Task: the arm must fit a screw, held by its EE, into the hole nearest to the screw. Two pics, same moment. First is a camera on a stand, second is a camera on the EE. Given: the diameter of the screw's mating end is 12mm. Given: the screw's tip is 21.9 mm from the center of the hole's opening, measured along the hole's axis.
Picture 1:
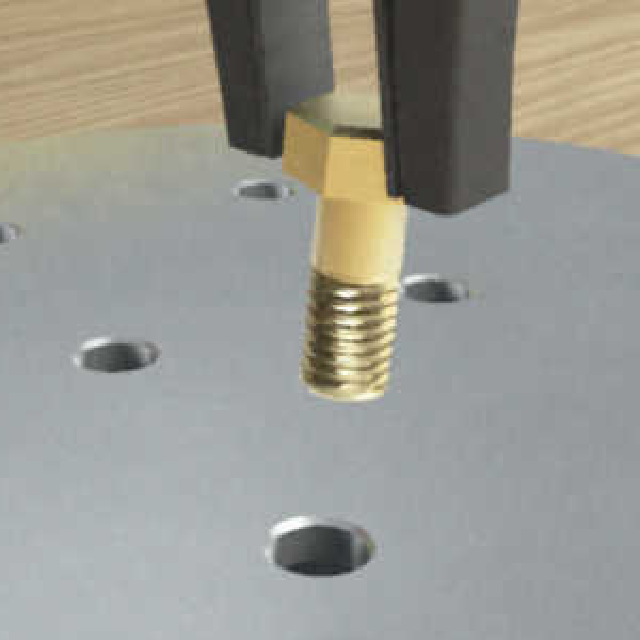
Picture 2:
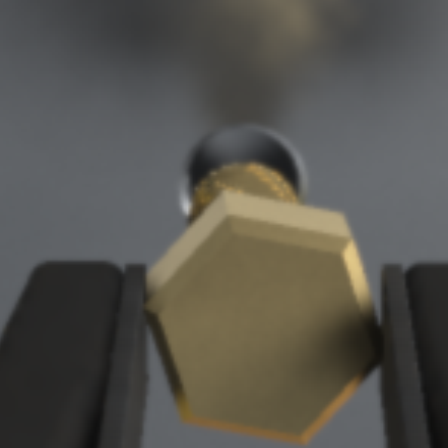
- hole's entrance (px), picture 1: (319, 545)
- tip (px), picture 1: (343, 382)
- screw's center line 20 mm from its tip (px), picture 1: (358, 238)
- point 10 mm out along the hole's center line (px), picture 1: (320, 475)
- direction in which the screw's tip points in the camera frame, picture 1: [-0.10, 0.98, 0.18]
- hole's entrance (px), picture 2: (243, 186)
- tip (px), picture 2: (243, 217)
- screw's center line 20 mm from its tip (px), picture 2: (255, 275)
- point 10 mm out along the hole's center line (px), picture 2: (243, 214)
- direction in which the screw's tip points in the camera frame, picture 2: [-0.07, -0.17, 0.98]
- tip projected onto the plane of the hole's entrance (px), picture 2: (243, 154)
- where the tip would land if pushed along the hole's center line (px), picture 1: (339, 535)

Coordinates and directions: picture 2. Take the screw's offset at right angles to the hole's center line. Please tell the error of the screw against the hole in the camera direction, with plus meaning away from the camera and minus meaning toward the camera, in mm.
-3.8 mm

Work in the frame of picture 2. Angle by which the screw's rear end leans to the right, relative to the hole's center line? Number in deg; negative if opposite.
3

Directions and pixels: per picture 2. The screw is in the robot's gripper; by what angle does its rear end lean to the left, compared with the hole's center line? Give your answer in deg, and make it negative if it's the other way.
-3

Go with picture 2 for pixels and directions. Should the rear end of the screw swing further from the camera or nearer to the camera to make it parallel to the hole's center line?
further

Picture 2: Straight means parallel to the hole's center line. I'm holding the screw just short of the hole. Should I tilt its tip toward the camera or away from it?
Toward the camera.

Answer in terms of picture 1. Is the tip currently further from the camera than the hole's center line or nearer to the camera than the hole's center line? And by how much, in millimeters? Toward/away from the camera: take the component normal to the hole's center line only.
2.6 mm further

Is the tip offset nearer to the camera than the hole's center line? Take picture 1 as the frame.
no
